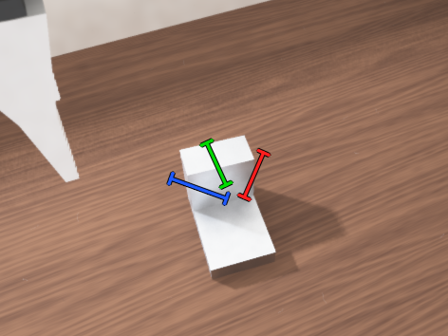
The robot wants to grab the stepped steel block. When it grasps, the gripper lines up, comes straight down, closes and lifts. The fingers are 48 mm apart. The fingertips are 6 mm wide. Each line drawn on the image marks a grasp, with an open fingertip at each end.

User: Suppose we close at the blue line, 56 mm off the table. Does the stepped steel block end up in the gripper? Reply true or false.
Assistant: false
